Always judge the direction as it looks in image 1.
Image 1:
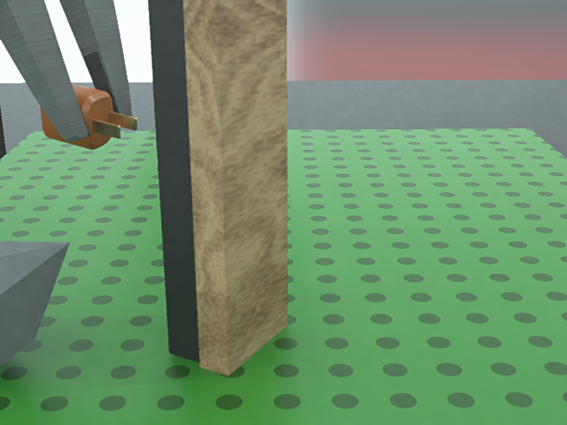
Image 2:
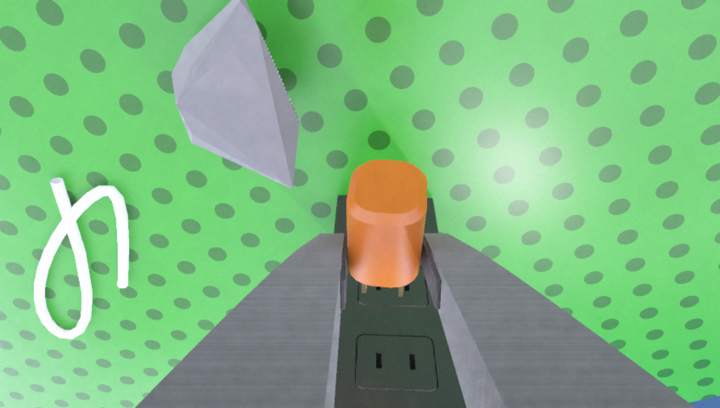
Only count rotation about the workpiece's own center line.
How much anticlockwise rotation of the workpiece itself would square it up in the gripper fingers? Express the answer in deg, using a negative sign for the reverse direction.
-7
